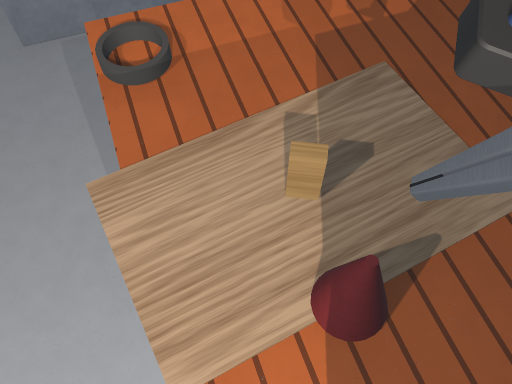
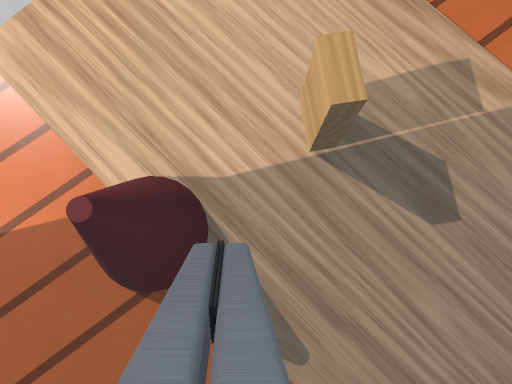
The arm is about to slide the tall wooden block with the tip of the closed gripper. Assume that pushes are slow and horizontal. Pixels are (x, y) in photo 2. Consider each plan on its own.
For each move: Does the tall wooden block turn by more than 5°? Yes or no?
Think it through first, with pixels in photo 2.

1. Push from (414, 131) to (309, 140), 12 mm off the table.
Center of mass: (327, 100)
Looking along the push, its line passes 14 mm left of the center of mass.
Pushing on the left turns it clockwise.
Answer: Yes

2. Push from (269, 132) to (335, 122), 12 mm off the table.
Center of mass: (327, 100)
Looking along the push, its line passes 5 mm right of the center of mass.
Pushing on the right turns it counterclockwise.
Answer: Yes
